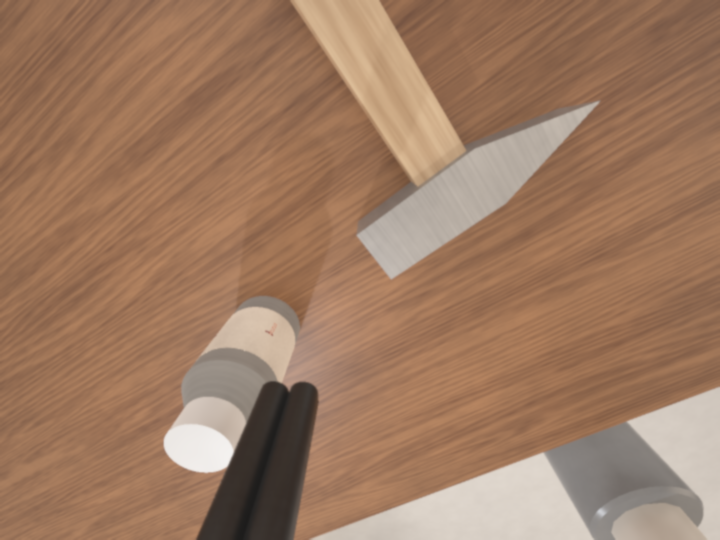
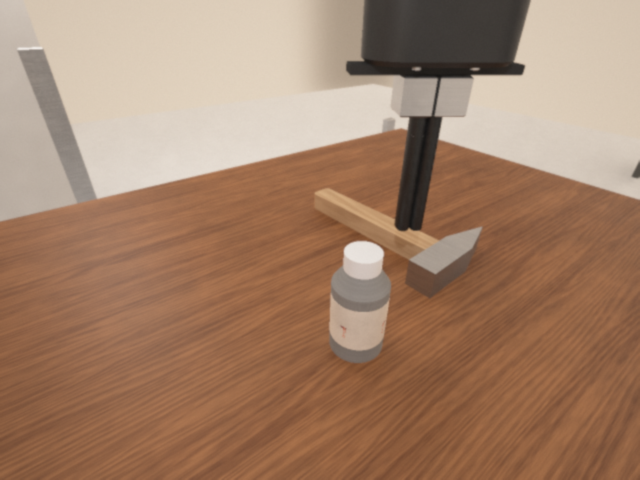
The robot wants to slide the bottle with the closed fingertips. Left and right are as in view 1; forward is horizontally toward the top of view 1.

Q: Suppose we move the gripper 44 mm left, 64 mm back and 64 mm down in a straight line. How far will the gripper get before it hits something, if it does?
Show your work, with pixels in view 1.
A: Path of the gripper's tip: (290, 394) to (254, 394)
Height above the table: 93 mm to 29 mm
After 34 mm, a finger hits the bottle at (252, 402).
Answer: About 34 mm
